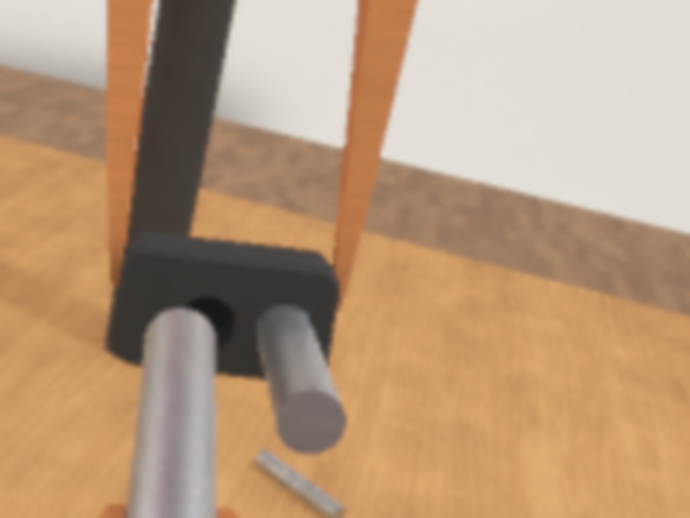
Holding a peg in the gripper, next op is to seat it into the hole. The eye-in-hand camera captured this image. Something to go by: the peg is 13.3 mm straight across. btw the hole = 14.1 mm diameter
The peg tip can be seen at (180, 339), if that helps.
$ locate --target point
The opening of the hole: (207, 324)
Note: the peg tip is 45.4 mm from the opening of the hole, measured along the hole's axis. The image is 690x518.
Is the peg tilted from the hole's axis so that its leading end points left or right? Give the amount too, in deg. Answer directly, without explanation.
1° right
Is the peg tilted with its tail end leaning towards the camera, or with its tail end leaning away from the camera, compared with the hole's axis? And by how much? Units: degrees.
10° away
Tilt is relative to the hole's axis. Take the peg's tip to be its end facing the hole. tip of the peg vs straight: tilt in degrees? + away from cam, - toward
-10°
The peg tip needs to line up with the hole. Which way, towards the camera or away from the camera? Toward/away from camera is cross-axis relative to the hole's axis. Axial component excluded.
Away
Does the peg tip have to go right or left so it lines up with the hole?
Right
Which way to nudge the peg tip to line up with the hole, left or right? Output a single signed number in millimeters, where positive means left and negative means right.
-6
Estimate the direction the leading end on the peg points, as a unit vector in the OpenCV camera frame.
[0.03, -0.44, 0.90]
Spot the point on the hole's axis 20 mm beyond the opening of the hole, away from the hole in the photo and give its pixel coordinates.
(208, 351)
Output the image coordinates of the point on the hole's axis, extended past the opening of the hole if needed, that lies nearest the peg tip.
(210, 393)
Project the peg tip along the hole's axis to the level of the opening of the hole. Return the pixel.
(182, 279)
